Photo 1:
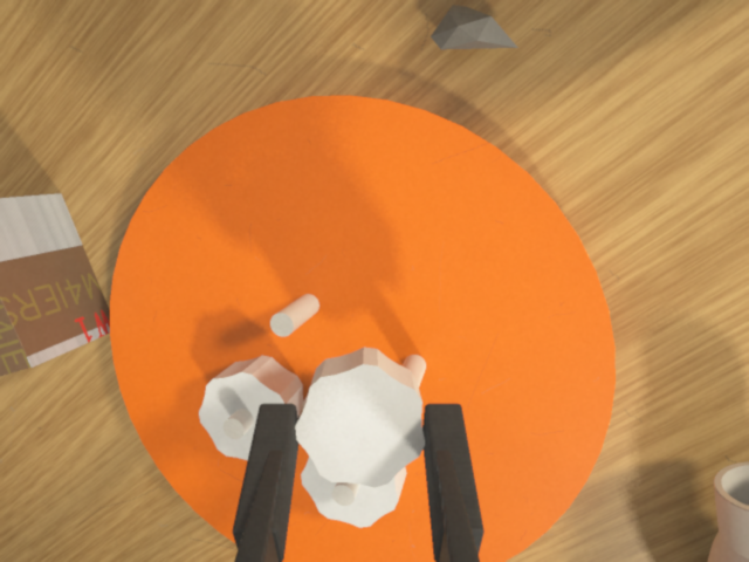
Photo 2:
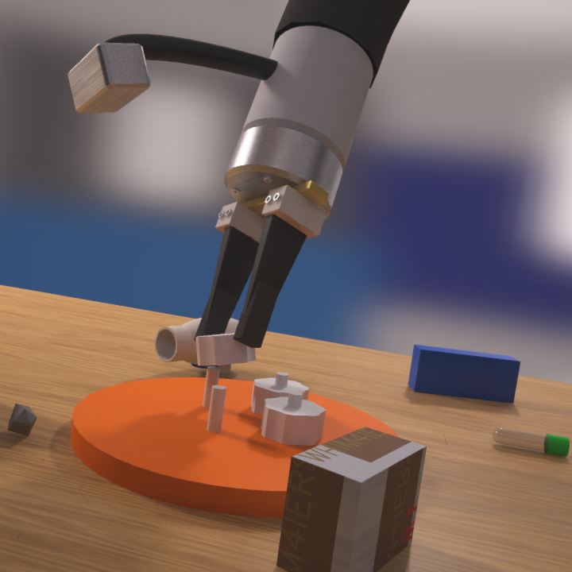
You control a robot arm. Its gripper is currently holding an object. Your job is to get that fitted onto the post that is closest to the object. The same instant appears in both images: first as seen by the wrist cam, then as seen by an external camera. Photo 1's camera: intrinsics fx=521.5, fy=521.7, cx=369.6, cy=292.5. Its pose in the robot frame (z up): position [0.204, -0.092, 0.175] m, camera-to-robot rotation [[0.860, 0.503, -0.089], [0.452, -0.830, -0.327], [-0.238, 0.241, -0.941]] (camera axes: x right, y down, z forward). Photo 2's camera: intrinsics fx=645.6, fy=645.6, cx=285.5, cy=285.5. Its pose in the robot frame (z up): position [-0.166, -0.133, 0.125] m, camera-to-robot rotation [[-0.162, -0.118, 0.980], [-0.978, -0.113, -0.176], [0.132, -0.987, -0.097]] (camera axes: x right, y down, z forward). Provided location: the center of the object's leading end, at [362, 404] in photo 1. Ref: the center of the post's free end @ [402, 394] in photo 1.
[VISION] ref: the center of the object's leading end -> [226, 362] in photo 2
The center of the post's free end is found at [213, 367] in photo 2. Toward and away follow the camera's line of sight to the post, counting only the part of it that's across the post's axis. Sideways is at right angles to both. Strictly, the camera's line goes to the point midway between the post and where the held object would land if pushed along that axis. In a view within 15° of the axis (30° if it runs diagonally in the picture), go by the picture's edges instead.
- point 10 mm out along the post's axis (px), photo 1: [395, 409]
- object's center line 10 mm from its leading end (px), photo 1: [361, 417]
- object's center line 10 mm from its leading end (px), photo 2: [225, 345]
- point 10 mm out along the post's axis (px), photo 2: [215, 351]
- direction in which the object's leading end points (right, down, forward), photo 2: [0.08, 1.00, -0.04]
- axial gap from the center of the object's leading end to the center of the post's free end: 5.9 mm
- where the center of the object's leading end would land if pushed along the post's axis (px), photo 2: [225, 372]
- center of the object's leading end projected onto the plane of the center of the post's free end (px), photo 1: [367, 395]
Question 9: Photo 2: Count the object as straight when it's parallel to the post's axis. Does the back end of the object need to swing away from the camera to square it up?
No
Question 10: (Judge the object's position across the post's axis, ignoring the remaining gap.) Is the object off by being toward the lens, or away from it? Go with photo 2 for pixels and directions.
Toward the lens, 8.2 mm.
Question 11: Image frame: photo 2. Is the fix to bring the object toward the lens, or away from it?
Away from the lens, 8.2 mm.
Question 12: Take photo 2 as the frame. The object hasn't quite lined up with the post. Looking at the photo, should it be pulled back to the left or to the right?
It should be pulled back to the left.
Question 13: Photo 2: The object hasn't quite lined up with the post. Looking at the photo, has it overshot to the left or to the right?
It has overshot to the right.
